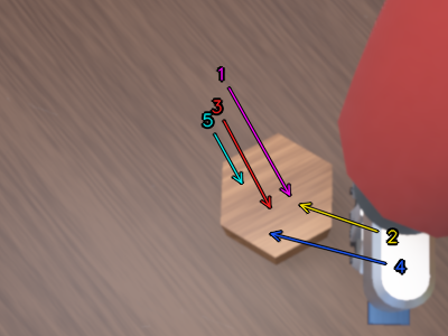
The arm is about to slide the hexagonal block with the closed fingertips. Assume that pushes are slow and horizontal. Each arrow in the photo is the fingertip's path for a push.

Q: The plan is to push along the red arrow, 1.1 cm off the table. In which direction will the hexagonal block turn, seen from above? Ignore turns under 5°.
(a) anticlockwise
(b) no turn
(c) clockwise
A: a
